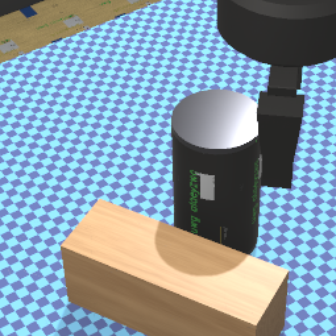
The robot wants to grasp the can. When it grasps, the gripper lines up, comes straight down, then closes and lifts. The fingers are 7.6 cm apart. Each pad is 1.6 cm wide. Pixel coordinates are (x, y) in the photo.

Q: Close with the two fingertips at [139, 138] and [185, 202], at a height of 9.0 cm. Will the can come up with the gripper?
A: No
